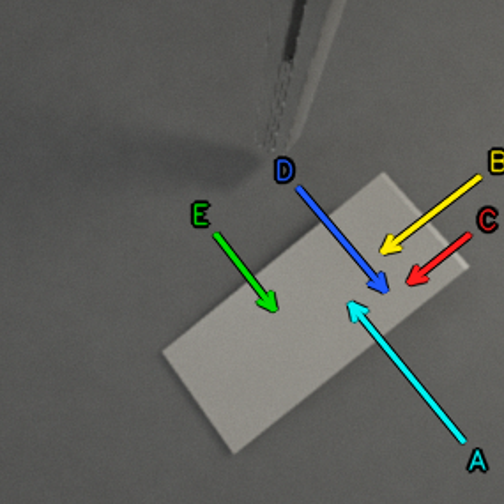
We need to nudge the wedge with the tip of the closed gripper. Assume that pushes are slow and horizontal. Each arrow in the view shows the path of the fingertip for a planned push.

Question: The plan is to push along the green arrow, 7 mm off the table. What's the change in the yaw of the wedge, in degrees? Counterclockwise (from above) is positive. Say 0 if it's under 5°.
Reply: 20
